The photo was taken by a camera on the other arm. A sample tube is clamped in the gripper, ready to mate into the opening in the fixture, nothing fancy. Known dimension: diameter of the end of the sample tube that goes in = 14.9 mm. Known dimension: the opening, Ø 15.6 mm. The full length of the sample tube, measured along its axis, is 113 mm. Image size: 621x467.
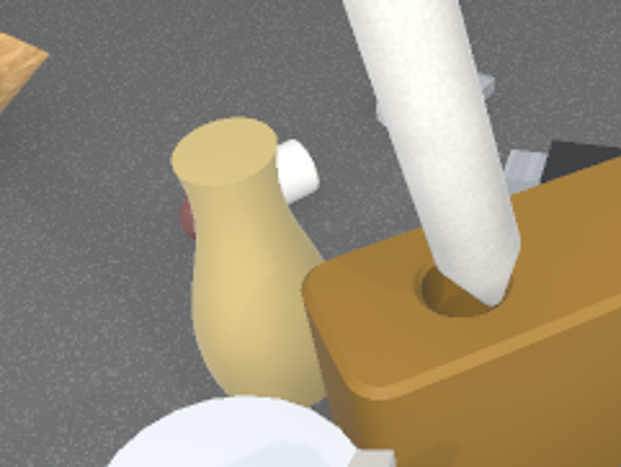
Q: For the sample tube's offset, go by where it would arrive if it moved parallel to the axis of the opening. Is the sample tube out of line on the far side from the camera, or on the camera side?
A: On the camera side, 5.4 mm.

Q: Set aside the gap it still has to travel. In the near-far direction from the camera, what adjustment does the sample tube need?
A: Move it farther from the camera.

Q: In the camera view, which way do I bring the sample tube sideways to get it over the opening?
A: To the left

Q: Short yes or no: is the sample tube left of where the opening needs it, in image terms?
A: No

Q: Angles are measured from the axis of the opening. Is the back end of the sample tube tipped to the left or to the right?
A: left

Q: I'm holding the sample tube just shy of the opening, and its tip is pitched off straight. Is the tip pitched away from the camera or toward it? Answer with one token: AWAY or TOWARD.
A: AWAY
